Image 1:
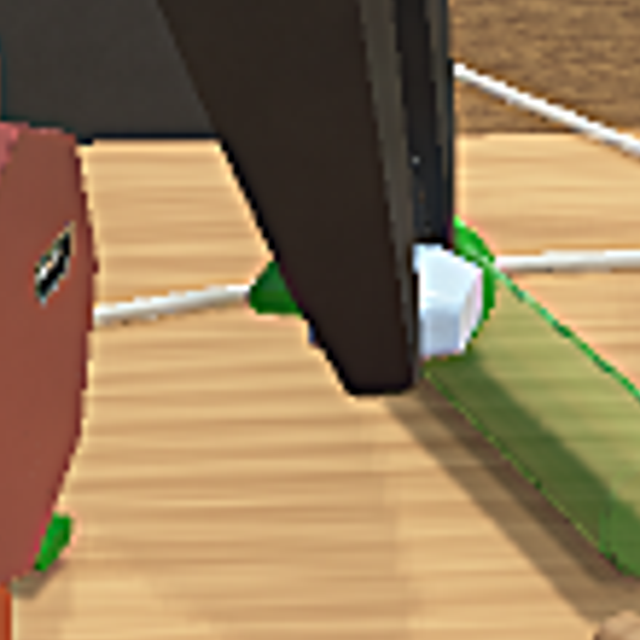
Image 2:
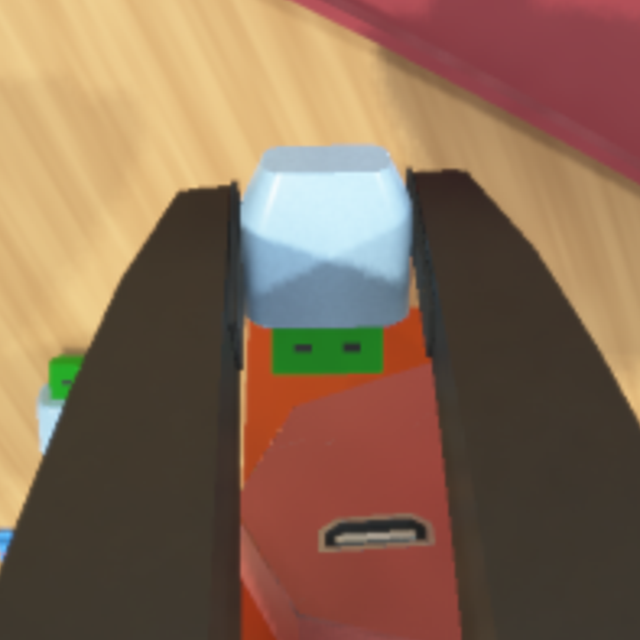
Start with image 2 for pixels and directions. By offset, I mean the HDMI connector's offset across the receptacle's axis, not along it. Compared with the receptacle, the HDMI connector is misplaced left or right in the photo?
Left

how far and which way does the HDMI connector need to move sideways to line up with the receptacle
5.3 mm right

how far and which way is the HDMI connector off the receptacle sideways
5.3 mm left

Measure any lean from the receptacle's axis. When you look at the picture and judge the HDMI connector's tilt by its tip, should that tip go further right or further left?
The tip should go further right.

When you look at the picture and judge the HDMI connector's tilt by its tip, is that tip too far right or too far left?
The tip is too far left.

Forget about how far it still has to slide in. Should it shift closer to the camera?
Yes

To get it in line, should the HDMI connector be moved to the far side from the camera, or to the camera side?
To the camera side, 1.5 mm.
